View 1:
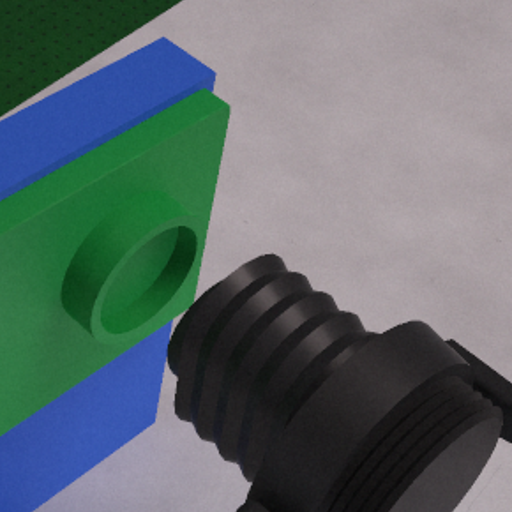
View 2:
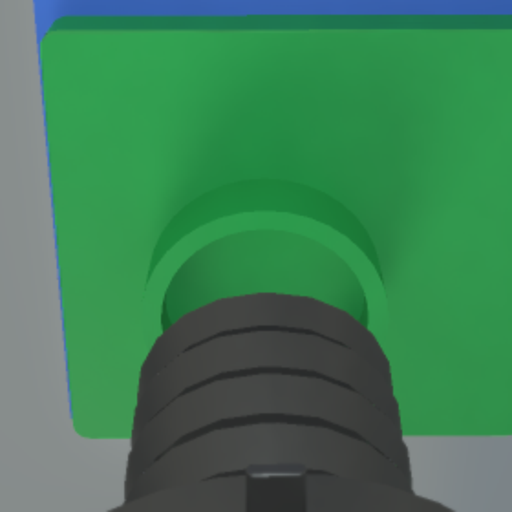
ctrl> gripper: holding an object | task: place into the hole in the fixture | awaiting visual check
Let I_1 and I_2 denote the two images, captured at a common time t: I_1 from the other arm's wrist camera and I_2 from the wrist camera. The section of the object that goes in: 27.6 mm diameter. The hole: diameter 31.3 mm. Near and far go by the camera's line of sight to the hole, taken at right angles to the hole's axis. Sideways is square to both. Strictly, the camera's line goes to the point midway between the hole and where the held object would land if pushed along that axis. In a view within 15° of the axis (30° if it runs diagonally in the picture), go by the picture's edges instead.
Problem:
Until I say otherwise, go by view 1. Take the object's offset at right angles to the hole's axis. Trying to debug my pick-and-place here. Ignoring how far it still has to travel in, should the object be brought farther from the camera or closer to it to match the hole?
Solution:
Farther

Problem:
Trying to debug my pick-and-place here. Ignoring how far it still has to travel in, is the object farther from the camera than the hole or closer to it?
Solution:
Closer

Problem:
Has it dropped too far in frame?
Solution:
No

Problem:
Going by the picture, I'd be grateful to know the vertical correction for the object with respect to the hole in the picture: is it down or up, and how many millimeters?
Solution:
Down, 1.3 mm

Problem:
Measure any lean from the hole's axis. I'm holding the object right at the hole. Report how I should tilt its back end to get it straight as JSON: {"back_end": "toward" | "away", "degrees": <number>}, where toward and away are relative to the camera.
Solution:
{"back_end": "away", "degrees": 3}

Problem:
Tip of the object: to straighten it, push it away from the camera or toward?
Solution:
Toward

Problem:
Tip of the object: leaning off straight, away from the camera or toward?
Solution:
Away
